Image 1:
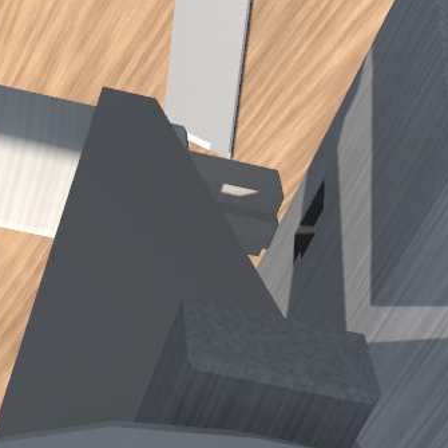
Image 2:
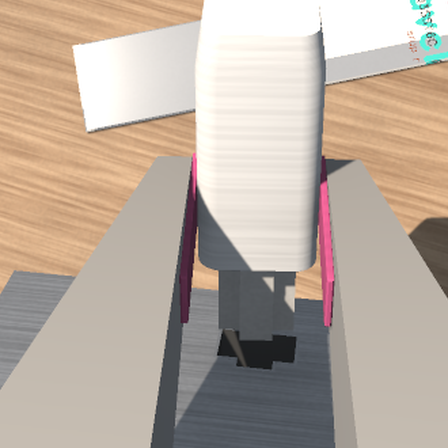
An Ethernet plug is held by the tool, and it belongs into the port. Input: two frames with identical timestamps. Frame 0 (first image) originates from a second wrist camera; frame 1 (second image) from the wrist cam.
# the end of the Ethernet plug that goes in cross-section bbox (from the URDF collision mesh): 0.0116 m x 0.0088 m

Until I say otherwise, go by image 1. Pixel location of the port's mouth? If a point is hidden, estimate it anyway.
(308, 221)

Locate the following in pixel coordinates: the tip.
(269, 213)

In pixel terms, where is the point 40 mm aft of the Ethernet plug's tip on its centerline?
(9, 157)

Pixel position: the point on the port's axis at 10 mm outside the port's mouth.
(246, 200)

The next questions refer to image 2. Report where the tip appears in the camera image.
(256, 316)

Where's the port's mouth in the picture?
(257, 346)

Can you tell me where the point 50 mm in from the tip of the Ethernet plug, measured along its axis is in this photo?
(260, 37)

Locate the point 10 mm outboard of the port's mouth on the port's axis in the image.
(260, 292)

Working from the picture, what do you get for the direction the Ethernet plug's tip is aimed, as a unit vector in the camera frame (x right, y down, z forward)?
[-0.01, 0.86, 0.50]

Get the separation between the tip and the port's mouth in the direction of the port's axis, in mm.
6.1 mm

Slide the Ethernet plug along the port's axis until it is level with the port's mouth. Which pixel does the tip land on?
(254, 348)

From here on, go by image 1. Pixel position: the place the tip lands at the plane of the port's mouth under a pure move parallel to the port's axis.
(307, 226)

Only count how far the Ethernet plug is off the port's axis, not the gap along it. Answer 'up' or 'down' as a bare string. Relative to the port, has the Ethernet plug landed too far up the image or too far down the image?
down

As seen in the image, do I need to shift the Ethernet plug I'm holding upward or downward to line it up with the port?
upward

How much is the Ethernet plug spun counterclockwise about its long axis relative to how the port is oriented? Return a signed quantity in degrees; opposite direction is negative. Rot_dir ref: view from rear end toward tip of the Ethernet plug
5

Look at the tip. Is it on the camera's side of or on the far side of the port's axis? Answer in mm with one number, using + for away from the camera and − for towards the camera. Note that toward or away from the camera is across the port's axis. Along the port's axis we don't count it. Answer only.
-0.3

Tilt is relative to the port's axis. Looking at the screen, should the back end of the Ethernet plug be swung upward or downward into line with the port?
upward

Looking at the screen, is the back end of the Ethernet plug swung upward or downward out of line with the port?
downward

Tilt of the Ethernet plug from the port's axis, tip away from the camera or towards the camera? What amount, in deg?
Away, 7°

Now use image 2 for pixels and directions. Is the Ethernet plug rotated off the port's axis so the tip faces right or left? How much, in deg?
Right, 2°

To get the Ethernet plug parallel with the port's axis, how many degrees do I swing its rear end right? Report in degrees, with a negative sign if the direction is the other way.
2
